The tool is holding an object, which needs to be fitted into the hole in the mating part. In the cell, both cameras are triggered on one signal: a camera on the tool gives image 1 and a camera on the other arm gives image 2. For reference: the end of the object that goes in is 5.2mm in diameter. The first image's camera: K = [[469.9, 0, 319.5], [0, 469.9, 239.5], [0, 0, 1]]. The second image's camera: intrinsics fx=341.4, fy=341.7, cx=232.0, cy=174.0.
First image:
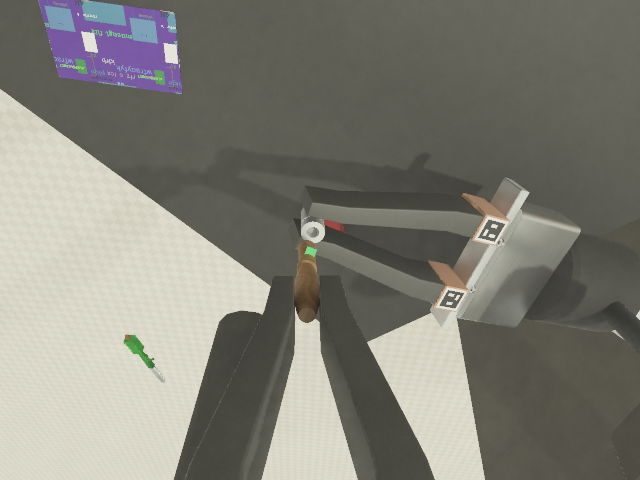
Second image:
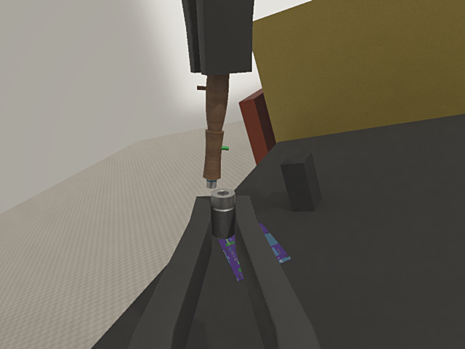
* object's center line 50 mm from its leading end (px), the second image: [217, 86]
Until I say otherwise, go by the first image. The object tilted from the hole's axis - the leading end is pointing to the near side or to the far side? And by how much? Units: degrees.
far side, 5 deg
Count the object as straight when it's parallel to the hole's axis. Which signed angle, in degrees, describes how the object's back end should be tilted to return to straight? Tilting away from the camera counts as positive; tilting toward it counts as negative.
+5°
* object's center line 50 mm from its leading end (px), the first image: [306, 292]
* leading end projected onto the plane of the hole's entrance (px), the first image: [306, 241]
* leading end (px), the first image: [306, 244]
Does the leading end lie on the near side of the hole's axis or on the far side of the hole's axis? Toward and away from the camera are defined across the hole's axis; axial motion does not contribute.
far side
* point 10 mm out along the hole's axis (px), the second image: [222, 174]
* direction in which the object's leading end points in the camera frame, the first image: [-0.03, -0.38, 0.92]
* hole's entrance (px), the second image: [222, 192]
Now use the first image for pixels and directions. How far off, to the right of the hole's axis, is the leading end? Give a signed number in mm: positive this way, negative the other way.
-3.3
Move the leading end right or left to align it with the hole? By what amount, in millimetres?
right, 3.3 mm
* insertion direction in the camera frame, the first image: [-0.03, -0.46, 0.89]
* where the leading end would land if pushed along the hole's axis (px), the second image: [211, 192]
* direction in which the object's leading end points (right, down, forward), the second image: [-0.08, 0.95, 0.30]
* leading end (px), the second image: [211, 186]
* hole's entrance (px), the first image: [312, 232]
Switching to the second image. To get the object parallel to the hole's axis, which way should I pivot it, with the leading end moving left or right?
right
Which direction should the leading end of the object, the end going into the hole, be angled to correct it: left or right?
right
